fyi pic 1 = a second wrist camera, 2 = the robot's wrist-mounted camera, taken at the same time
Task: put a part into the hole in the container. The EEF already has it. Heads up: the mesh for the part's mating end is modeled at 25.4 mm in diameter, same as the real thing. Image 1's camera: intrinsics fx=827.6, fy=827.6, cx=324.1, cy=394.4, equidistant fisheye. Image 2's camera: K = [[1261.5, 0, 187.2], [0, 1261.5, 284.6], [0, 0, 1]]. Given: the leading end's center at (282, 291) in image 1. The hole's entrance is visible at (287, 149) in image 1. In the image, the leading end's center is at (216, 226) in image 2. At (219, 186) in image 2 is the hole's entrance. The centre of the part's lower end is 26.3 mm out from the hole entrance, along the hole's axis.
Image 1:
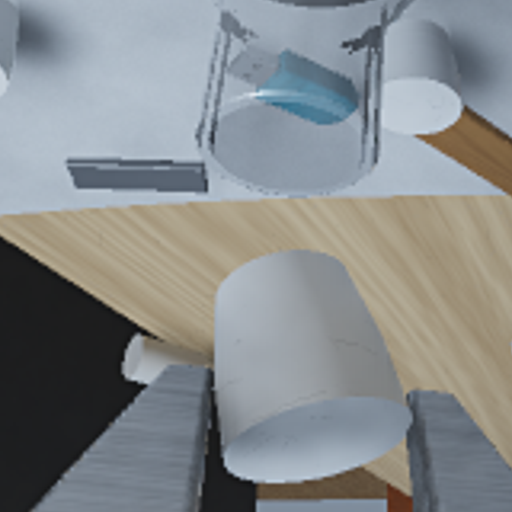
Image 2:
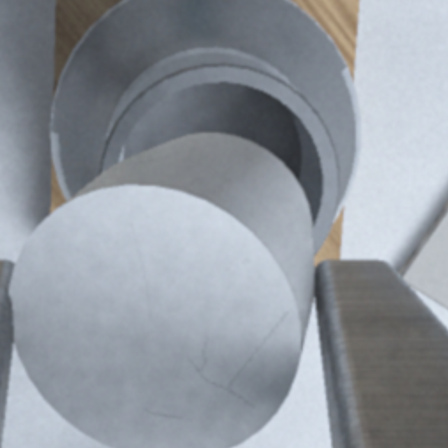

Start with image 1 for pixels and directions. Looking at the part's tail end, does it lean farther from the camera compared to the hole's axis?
No
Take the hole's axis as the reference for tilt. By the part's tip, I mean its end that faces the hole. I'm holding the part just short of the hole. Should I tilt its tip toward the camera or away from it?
Toward the camera.
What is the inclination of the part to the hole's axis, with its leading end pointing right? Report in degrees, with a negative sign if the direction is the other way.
-15.5
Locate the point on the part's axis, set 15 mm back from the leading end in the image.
(303, 376)
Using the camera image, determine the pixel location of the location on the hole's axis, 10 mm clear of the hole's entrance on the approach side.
(281, 200)
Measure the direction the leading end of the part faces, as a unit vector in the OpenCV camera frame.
[-0.22, -0.87, 0.43]
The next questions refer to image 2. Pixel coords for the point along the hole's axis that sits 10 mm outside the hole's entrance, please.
(223, 199)
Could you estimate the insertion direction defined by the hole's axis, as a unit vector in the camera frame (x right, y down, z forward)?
[-0.02, -0.23, 0.97]
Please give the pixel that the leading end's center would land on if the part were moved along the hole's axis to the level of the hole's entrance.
(208, 188)
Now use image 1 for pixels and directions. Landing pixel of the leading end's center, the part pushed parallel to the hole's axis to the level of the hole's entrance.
(296, 150)
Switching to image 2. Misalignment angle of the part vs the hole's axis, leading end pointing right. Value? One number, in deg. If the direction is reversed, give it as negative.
15.1
